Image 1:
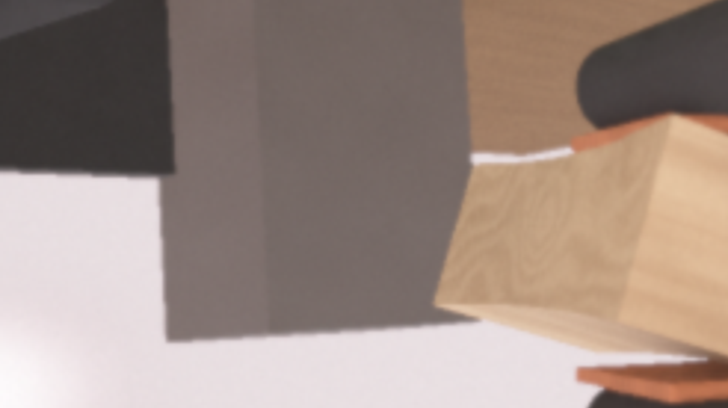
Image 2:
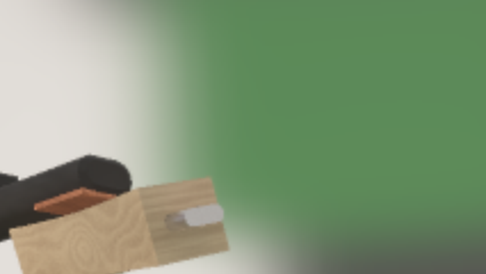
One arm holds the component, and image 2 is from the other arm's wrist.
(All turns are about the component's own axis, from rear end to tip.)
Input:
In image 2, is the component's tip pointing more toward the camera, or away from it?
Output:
Toward
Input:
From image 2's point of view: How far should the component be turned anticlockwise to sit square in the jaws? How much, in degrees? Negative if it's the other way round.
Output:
-18
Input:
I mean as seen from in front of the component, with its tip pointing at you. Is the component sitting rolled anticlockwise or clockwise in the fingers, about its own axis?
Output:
Anticlockwise
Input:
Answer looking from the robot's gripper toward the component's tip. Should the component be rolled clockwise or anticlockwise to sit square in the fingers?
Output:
Anticlockwise
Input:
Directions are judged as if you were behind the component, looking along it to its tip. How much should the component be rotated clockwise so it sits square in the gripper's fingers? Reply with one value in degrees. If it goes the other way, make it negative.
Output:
-18
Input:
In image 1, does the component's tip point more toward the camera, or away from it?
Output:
Away
